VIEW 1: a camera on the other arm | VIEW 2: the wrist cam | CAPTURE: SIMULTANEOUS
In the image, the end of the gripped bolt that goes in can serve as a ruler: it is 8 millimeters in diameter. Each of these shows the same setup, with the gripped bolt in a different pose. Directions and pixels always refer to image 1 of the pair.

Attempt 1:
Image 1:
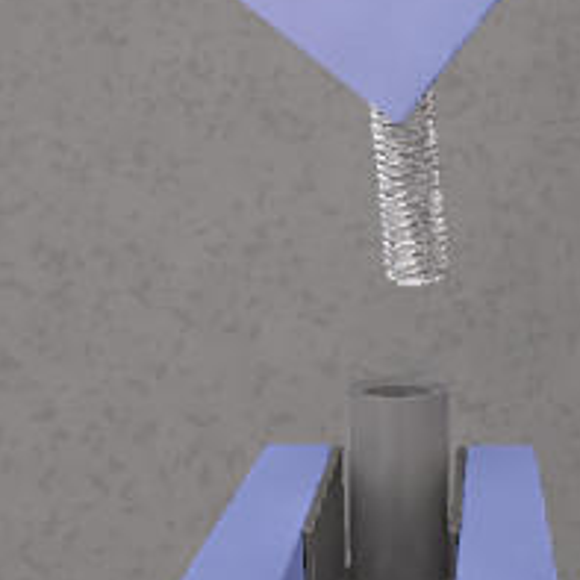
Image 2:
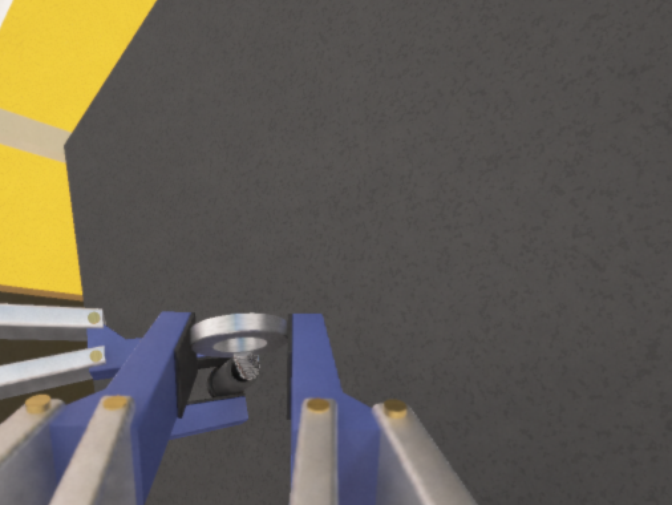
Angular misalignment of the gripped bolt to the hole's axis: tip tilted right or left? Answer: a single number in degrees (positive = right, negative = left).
4.6
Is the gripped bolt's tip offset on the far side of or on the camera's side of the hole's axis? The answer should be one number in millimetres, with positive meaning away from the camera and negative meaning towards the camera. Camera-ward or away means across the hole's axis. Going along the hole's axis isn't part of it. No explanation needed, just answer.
-2
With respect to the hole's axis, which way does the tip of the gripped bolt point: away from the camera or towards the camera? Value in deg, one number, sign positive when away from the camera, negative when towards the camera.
19.0
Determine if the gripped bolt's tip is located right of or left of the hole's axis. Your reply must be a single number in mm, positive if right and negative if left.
3
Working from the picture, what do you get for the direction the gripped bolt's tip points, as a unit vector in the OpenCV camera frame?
[0.04, 0.88, 0.47]

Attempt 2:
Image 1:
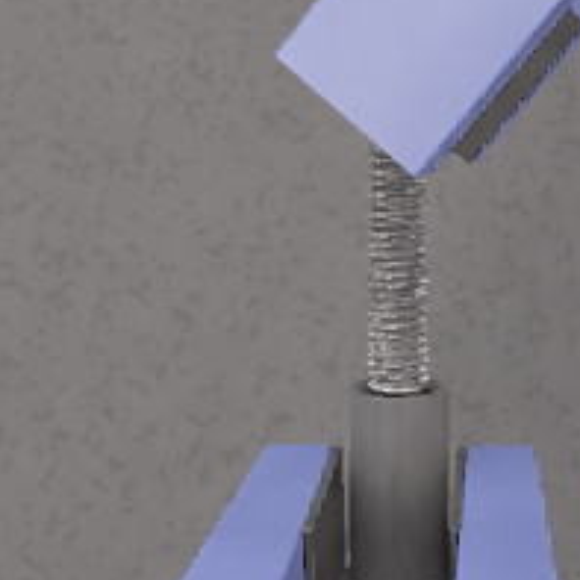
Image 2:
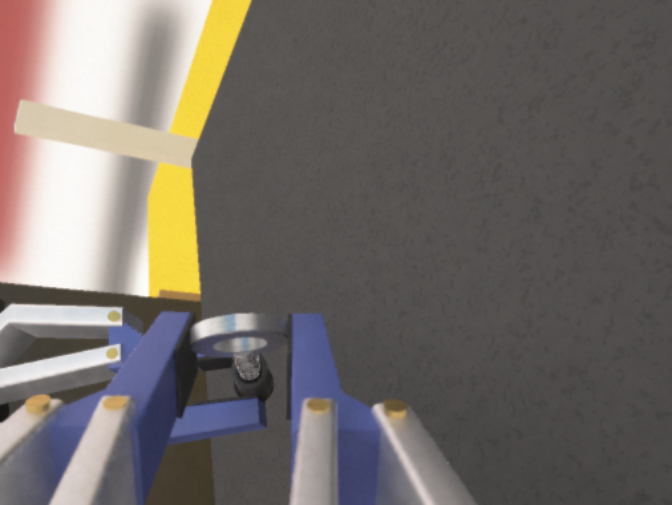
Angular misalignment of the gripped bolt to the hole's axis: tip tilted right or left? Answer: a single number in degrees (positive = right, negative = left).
0.0
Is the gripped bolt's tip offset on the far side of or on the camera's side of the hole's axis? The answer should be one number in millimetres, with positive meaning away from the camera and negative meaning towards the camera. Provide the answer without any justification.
0
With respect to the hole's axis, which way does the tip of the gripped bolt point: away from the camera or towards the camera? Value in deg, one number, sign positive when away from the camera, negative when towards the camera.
0.0
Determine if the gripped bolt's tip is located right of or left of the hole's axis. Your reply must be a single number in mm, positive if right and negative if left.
0
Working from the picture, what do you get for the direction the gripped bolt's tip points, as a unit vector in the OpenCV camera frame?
[-0.01, 0.99, 0.15]

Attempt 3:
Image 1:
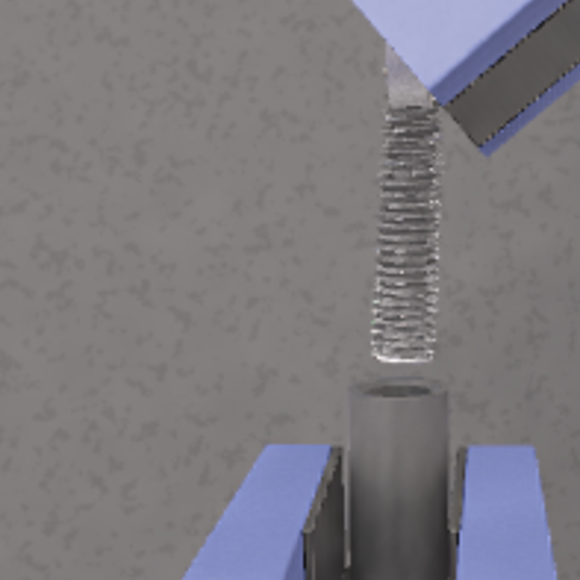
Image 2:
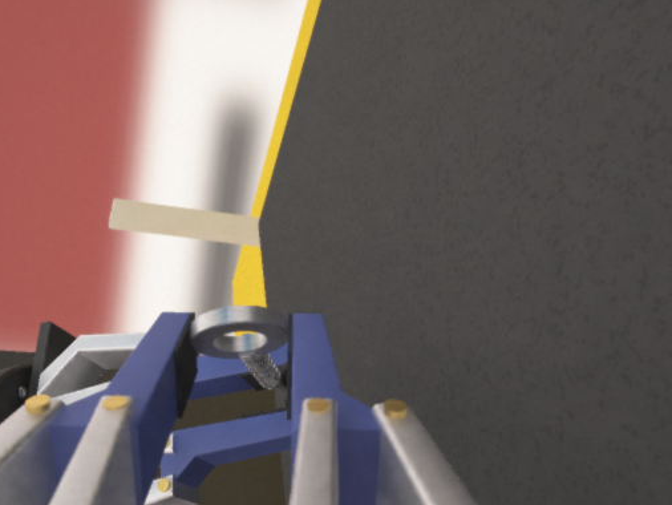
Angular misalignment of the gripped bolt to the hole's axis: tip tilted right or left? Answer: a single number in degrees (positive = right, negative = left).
-3.0
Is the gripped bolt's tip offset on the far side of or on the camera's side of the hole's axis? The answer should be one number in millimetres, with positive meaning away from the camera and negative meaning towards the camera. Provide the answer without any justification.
-8
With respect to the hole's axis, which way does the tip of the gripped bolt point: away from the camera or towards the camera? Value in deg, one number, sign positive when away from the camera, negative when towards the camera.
0.5
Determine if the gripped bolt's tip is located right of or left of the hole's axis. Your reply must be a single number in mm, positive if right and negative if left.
1
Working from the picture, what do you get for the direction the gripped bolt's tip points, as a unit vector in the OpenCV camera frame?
[-0.06, 0.99, 0.15]

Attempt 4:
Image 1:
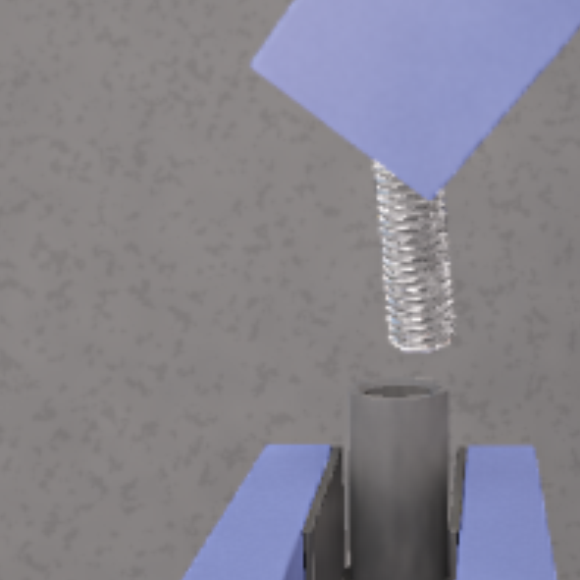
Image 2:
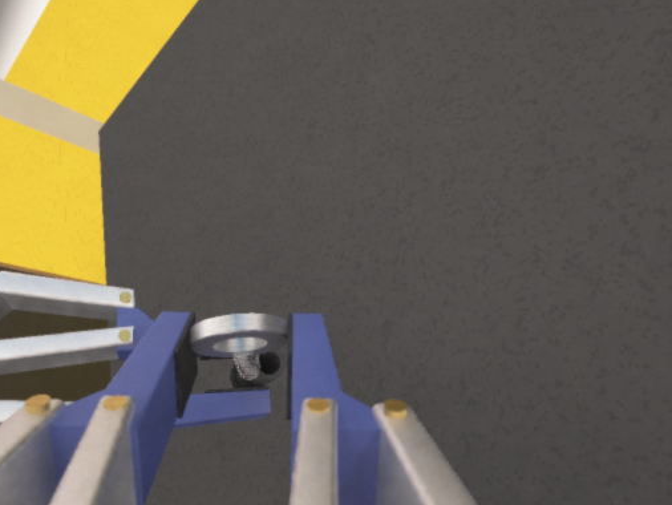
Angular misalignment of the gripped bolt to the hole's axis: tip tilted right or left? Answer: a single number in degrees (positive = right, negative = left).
4.0
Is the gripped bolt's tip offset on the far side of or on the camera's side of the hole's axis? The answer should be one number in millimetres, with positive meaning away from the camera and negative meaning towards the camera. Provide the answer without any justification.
-11
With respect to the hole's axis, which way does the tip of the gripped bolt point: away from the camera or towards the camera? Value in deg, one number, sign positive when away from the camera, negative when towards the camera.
19.4
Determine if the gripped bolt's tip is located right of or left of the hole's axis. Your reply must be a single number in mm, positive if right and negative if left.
3
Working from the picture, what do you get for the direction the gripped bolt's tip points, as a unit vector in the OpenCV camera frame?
[0.03, 0.88, 0.48]

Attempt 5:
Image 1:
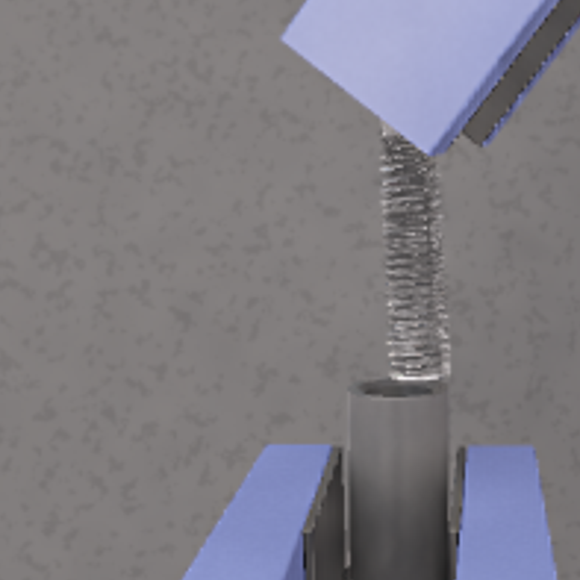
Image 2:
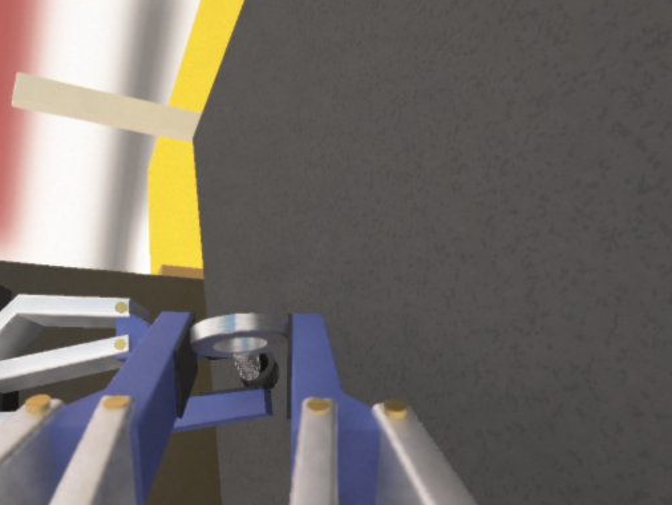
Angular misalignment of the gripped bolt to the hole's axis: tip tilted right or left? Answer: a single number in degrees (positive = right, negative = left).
2.8
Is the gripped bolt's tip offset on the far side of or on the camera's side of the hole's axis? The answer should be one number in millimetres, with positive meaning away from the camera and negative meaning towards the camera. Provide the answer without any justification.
-3
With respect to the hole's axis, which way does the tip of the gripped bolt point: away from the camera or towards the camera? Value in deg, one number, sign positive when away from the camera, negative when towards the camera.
-0.6
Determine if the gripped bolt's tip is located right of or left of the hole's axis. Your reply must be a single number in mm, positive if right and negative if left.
3
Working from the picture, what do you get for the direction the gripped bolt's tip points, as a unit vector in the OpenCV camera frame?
[0.04, 0.99, 0.15]
